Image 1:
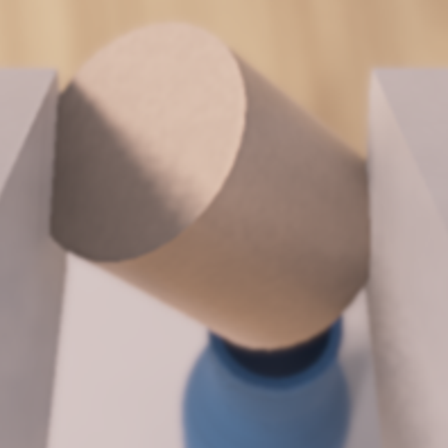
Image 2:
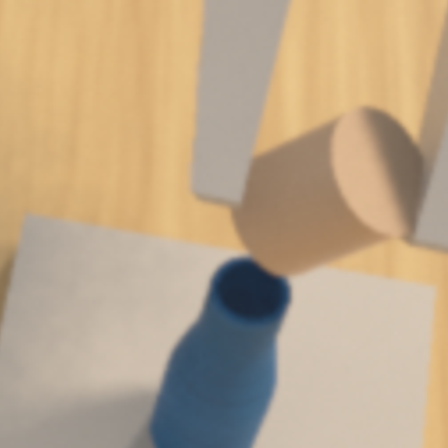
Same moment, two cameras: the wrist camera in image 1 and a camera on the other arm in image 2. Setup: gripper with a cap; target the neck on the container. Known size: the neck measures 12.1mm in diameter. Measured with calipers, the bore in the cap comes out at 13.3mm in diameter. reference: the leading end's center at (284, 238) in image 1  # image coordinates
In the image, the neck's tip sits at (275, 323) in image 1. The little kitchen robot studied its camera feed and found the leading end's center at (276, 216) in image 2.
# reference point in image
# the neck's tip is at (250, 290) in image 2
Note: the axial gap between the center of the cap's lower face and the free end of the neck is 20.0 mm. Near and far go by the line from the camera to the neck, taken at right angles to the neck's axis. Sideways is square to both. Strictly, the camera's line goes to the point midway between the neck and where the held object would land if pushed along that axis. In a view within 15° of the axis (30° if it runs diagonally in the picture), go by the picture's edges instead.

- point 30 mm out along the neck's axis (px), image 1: (290, 185)
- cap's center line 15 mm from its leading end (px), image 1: (171, 163)
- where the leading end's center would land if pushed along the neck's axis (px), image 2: (250, 290)
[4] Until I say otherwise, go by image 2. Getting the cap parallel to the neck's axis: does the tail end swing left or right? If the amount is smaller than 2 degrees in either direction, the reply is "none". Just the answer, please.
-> left
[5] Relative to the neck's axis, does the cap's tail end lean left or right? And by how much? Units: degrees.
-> right, 33 degrees
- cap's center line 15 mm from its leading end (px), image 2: (356, 181)
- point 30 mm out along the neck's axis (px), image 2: (290, 175)
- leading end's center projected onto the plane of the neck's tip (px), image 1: (275, 323)
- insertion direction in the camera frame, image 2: [-0.03, 0.46, 0.89]
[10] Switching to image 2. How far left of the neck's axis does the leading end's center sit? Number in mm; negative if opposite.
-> 0.0
